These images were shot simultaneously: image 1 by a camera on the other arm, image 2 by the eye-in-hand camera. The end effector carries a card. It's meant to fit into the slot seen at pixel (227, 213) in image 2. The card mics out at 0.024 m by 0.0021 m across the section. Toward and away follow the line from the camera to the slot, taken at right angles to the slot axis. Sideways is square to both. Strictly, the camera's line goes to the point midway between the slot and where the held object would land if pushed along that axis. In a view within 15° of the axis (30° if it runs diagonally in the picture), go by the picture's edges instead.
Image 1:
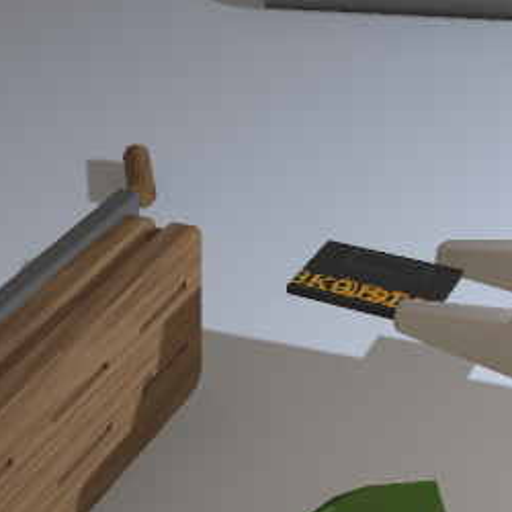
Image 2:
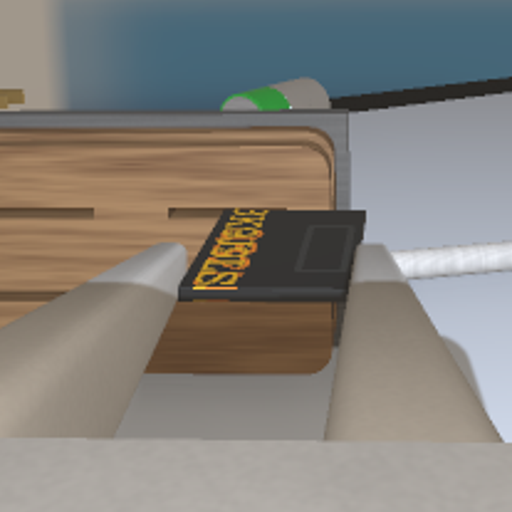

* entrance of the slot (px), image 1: (163, 307)
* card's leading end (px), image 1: (307, 265)
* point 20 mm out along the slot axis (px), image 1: (240, 324)
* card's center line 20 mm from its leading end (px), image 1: (391, 285)
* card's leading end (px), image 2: (294, 215)
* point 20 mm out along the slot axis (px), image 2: (208, 246)
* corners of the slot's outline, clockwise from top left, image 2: (168, 208), (287, 208), (287, 219), (168, 219)
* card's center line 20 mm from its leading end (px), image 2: (277, 261)
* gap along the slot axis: 29 mm
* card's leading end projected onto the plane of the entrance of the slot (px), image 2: (310, 171)
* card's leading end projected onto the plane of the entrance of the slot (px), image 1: (194, 244)

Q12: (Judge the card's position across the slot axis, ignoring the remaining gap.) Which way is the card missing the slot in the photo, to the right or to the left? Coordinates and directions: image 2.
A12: It's missing it to the right.

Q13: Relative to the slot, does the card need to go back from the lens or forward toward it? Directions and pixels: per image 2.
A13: Back from the lens, 15 mm.

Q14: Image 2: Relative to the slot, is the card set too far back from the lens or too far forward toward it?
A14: Too far forward toward the lens, 15 mm.
